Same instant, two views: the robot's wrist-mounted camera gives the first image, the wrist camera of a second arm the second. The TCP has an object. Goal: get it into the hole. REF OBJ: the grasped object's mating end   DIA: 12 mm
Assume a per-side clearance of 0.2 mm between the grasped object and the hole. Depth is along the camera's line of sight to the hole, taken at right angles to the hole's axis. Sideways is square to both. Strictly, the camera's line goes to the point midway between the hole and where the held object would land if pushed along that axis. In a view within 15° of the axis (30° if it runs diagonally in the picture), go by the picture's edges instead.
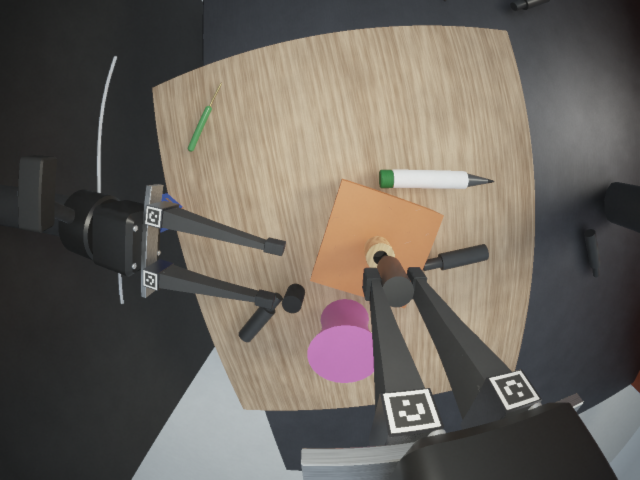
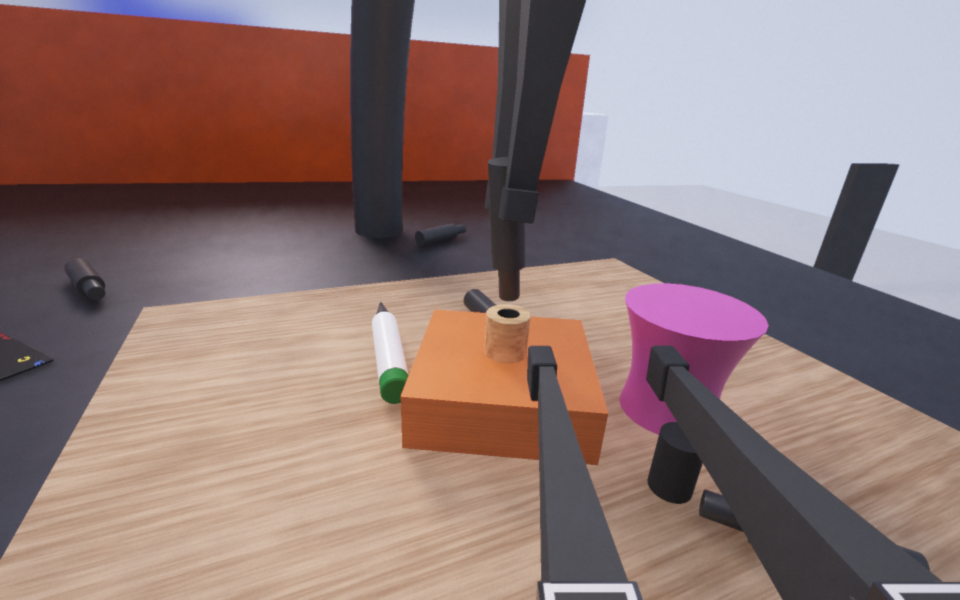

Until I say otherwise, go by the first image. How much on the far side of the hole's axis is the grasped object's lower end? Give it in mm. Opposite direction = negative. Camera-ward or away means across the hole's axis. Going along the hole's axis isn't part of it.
3
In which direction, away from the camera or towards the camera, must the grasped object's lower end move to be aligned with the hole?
towards
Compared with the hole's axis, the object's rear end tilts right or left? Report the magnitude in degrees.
left, 1°
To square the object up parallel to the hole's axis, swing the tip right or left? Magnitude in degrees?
left, 1°
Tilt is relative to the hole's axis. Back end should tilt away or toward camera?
away
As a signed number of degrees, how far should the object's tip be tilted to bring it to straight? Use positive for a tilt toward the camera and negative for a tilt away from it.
+8°
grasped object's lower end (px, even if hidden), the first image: x=386, y=262
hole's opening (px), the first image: x=380, y=257
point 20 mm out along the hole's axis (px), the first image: x=383, y=265
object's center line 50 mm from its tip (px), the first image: x=393, y=279
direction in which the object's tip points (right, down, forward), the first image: [0.15, -0.15, 0.98]
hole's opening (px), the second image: x=508, y=313
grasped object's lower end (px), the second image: x=509, y=296
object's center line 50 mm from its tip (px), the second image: x=507, y=212
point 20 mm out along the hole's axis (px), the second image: x=511, y=280
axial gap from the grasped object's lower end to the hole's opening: 9 mm
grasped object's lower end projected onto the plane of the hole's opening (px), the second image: x=508, y=310
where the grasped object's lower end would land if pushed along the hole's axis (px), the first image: x=385, y=258
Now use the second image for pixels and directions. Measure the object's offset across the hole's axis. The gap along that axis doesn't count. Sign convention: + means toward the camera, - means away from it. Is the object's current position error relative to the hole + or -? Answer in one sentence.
The error is -.
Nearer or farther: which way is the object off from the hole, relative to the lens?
Farther
